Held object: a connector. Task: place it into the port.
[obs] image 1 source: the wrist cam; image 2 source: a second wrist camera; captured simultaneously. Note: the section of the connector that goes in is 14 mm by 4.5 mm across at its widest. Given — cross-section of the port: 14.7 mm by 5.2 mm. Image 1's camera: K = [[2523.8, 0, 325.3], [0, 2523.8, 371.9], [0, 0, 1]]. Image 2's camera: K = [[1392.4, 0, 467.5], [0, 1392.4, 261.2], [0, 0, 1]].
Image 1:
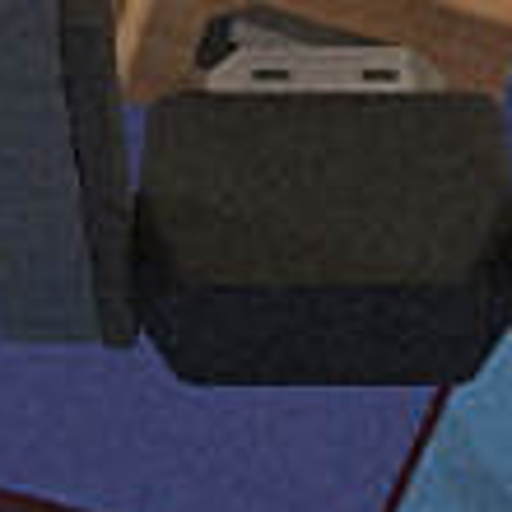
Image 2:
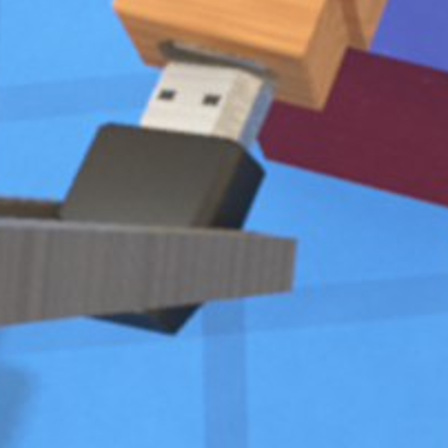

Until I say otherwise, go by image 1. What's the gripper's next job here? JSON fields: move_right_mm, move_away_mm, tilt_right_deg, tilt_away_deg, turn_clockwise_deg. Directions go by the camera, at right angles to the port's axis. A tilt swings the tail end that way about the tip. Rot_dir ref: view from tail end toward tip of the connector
{"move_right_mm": -0.2, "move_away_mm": -0.1, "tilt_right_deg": 1, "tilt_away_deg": 1, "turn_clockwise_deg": 20}
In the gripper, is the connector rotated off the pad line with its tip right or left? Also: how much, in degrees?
0.0 deg
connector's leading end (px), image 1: (325, 79)
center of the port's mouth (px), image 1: (321, 64)
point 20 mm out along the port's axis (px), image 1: (329, 229)
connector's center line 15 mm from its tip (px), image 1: (325, 198)
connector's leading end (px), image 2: (214, 75)
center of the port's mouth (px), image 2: (218, 61)
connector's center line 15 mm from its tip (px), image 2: (161, 193)
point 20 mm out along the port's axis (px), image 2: (151, 220)
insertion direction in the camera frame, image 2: [0.30, -0.90, 0.33]
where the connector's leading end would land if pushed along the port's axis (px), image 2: (220, 62)
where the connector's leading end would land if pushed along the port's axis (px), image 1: (325, 66)
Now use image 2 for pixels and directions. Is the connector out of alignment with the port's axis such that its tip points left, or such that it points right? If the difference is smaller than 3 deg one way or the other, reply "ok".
ok
